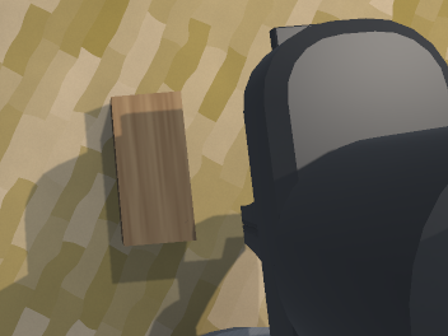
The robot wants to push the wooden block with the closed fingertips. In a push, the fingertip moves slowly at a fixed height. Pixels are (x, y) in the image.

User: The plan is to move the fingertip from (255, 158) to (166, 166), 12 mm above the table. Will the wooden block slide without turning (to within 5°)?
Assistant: Yes.
